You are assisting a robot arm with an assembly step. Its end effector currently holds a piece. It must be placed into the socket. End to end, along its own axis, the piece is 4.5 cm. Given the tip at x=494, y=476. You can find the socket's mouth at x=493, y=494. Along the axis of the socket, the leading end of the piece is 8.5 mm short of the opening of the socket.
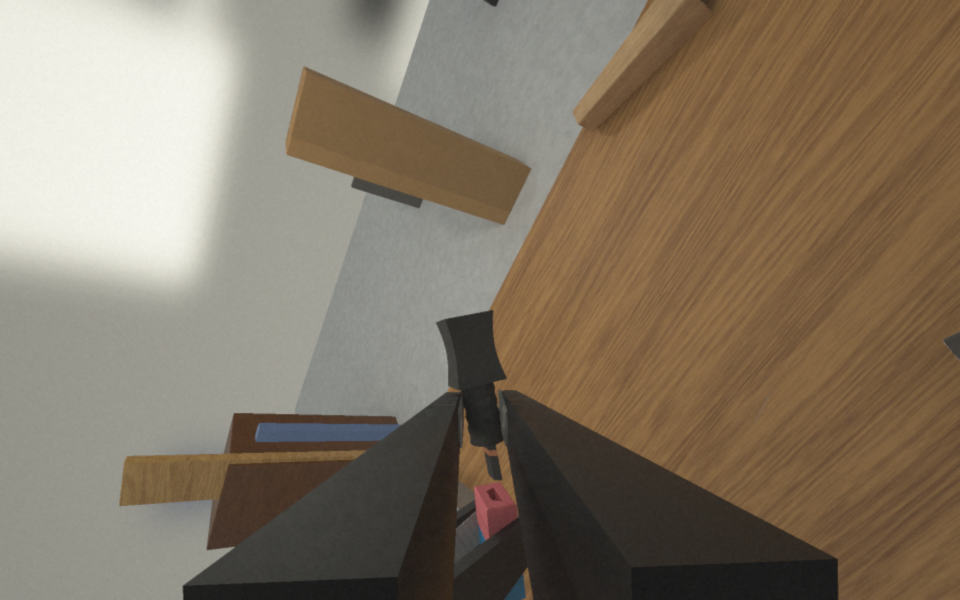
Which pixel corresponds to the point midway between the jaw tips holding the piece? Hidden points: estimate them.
x=481, y=404
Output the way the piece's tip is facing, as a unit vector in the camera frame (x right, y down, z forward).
[0.19, 0.98, -0.06]
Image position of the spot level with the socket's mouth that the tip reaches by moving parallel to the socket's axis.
x=497, y=507
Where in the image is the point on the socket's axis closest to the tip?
x=490, y=465
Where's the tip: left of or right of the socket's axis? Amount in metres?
0.0007 m right
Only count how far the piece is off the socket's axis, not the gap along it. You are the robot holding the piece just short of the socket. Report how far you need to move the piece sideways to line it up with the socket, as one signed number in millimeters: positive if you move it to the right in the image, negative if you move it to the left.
-0.7 mm
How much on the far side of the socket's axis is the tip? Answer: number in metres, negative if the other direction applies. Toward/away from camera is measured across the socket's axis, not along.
-0.0084
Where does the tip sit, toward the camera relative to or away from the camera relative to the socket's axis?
Toward
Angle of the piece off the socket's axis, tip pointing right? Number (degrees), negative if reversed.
5
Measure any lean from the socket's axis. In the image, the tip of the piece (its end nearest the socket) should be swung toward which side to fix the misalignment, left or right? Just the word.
left
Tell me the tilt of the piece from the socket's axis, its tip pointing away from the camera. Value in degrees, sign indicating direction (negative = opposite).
-3
